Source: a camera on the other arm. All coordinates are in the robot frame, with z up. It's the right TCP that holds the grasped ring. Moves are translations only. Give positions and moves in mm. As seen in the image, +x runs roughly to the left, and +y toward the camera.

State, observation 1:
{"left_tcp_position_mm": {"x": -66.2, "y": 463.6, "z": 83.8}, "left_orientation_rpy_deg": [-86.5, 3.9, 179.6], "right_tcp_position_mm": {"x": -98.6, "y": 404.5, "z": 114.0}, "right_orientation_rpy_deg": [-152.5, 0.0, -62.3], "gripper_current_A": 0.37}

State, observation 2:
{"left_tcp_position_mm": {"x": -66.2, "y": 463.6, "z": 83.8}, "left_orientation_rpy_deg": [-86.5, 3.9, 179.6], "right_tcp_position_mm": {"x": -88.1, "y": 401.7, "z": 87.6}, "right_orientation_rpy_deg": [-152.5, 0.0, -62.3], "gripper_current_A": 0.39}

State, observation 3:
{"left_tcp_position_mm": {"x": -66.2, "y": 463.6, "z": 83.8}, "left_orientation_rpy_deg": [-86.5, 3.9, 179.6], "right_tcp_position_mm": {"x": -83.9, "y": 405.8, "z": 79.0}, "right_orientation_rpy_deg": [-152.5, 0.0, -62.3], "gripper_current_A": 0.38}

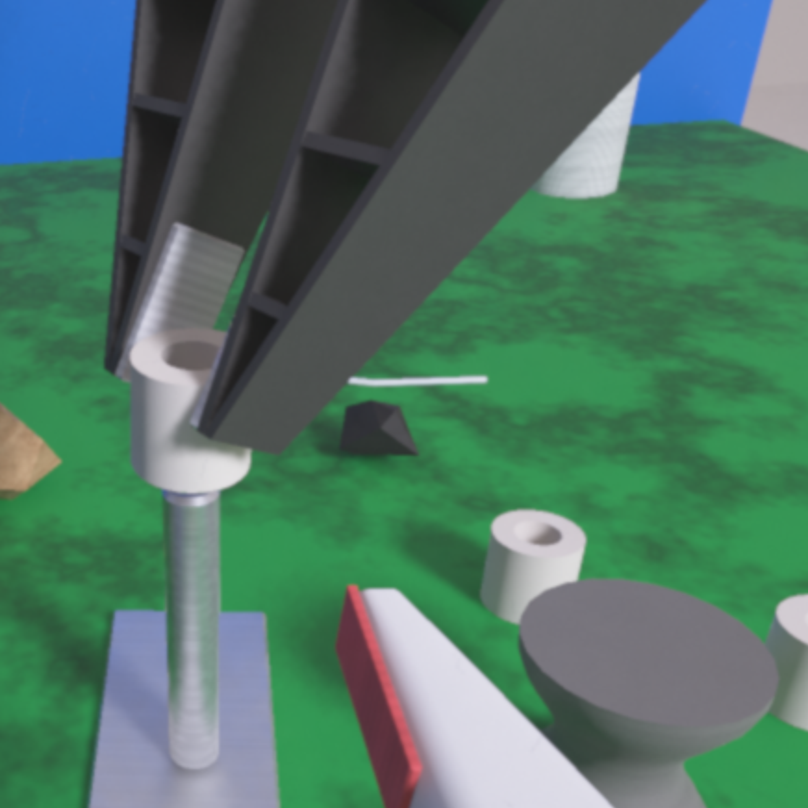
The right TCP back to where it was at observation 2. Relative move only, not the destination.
{"x": -4.2, "y": -4.1, "z": 8.6}
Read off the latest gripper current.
0.38 A
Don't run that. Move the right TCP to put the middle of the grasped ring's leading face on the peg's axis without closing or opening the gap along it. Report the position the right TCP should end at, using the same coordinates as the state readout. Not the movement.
{"x": -84.0, "y": 405.8, "z": 79.0}
